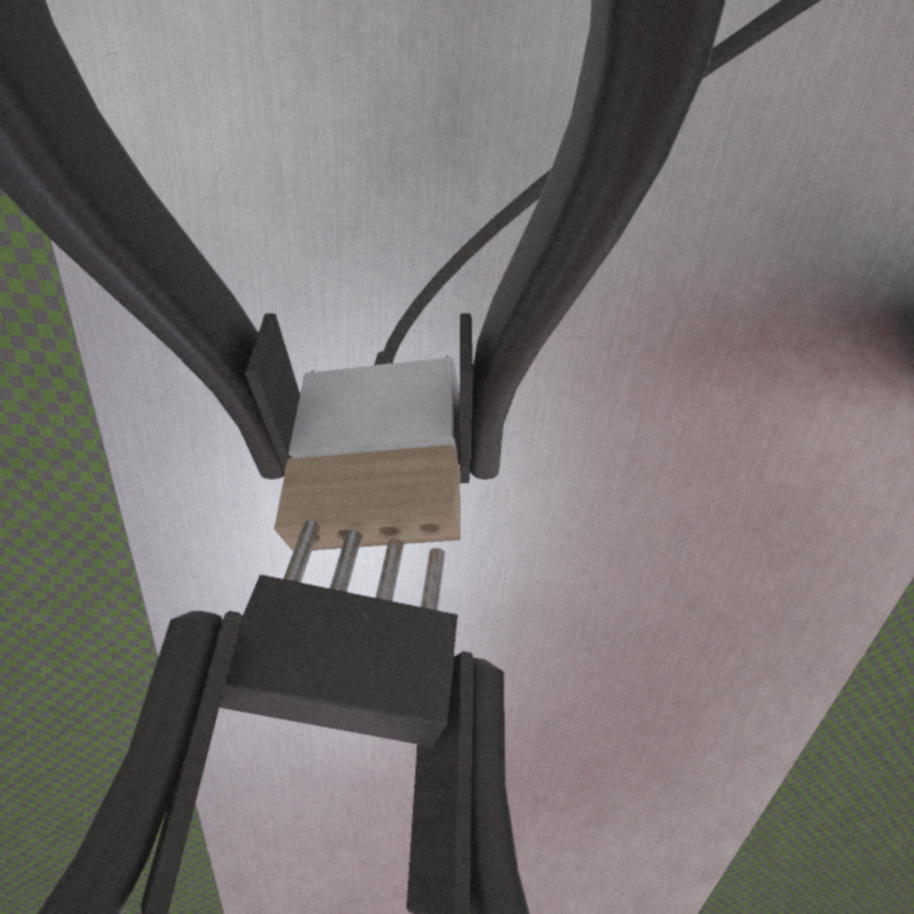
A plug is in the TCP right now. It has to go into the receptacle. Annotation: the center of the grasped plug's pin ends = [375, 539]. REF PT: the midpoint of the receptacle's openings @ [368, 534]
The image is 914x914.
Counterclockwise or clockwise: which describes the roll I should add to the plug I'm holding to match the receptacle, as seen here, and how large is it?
Counterclockwise, 20°.
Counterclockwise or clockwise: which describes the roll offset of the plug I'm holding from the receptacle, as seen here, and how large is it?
Clockwise, 20°.
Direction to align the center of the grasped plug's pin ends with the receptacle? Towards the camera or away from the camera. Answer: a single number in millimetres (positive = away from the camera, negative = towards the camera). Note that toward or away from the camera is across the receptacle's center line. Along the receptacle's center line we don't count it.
2
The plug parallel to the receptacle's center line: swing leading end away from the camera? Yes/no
No
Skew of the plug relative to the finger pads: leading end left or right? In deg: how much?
9 degrees right
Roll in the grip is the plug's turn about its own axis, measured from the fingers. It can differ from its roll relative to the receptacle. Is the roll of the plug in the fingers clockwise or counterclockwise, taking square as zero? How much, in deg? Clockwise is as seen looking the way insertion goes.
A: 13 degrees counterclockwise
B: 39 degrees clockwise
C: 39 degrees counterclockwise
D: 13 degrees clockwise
A
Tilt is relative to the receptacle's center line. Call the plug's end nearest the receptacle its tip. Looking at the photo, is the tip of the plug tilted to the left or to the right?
To the right.
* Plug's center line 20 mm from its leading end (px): [350, 635]
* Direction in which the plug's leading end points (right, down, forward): [0.09, -0.68, 0.73]
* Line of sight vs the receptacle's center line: 63 degrees
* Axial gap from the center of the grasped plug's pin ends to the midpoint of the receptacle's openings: 2 mm
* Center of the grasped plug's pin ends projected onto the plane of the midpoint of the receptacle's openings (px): [375, 528]
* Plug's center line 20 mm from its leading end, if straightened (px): [366, 646]
